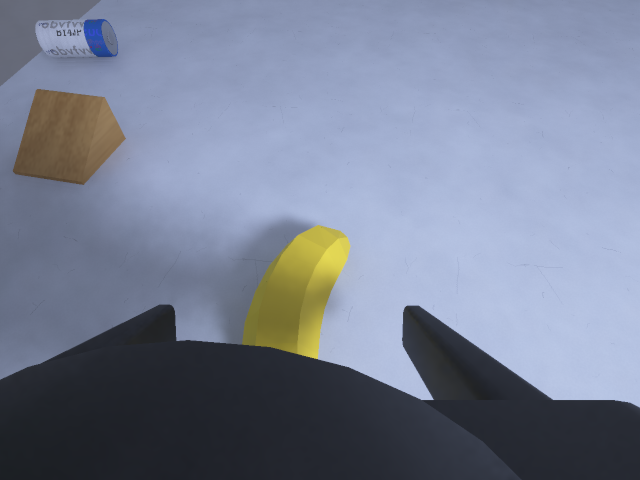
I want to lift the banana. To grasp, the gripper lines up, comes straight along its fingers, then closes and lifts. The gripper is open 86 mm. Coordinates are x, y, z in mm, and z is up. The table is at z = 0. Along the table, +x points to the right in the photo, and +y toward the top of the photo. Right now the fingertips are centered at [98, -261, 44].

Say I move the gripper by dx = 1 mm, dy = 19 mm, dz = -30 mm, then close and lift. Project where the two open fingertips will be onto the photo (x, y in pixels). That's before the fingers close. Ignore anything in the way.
[208, 315] and [386, 315]

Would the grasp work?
Yes

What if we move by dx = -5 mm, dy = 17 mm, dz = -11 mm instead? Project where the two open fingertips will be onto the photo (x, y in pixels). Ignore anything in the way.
[181, 299] and [380, 300]

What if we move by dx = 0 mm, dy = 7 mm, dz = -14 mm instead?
[190, 324] and [393, 325]

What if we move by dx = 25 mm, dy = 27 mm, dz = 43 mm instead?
[230, 192] and [490, 194]

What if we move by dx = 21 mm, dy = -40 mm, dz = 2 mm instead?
[210, 449] and [494, 449]
